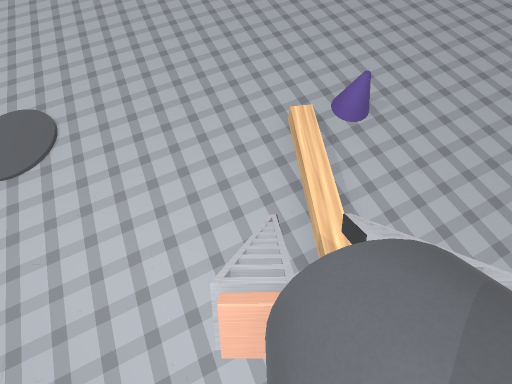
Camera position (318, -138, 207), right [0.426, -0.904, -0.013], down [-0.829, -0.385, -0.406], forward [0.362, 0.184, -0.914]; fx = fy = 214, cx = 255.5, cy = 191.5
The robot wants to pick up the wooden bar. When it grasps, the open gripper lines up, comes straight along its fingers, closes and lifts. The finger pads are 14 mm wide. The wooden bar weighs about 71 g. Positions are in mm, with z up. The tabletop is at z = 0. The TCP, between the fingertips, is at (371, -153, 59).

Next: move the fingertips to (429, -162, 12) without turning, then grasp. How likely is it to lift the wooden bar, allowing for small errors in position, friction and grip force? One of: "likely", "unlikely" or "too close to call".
likely

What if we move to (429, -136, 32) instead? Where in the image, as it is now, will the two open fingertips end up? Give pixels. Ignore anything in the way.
(281, 168) and (330, 168)

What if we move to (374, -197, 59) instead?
(338, 246) and (407, 245)

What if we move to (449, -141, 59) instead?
(299, 136) and (354, 135)

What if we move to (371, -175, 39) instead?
(301, 242) and (360, 241)

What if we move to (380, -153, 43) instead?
(279, 219) and (337, 219)

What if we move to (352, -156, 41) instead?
(267, 253) and (329, 252)

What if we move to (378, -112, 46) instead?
(232, 200) and (289, 199)
